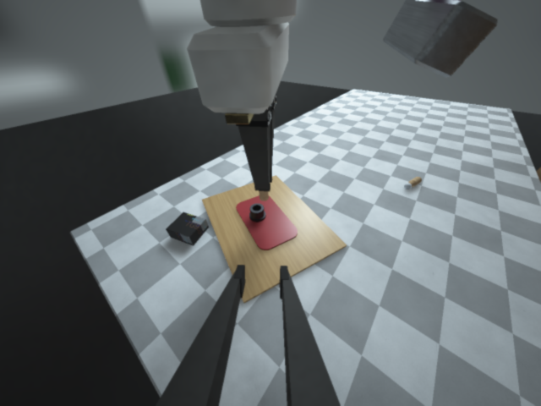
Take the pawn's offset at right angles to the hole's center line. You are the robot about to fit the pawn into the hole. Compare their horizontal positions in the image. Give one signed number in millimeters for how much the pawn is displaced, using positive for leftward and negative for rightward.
-10.7 mm
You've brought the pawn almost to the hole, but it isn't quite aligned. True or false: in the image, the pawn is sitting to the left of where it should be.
False
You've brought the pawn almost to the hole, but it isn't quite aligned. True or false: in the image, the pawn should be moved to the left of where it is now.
True
